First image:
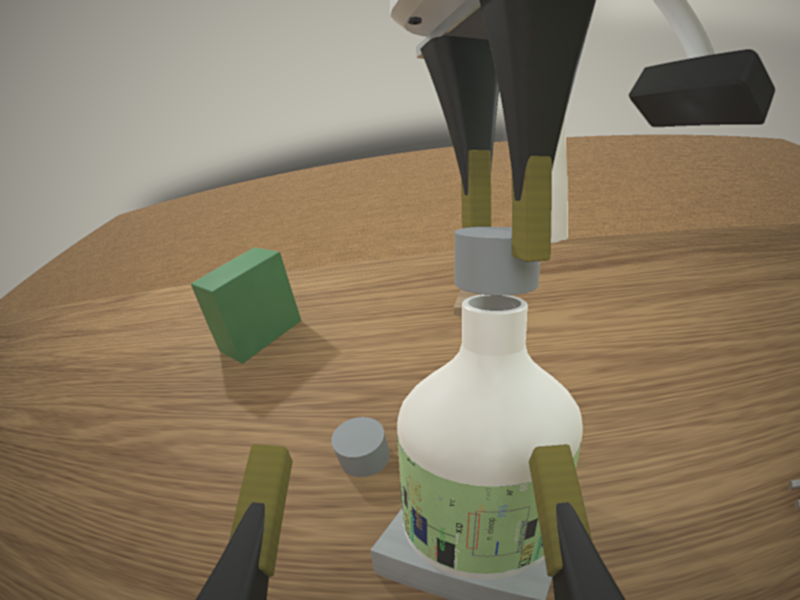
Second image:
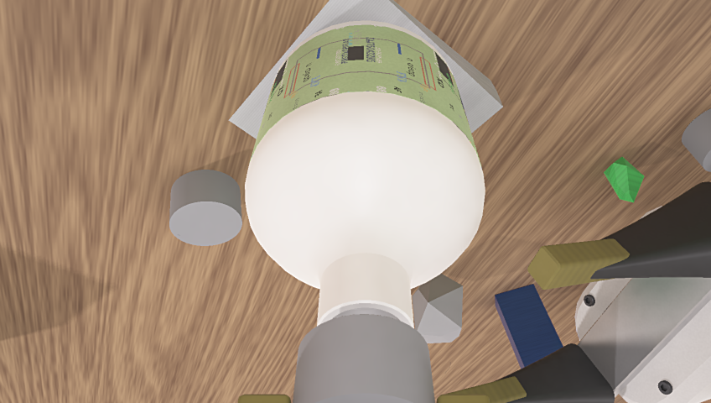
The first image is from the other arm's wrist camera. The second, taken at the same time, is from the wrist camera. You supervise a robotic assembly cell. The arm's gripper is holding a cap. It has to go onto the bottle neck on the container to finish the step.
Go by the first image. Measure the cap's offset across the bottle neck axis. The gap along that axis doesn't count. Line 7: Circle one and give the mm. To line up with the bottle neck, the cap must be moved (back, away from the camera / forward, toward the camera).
Forward, toward the camera, 0.7 mm
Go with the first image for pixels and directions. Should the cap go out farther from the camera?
No
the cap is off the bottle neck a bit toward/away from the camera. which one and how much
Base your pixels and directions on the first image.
away, 0.7 mm
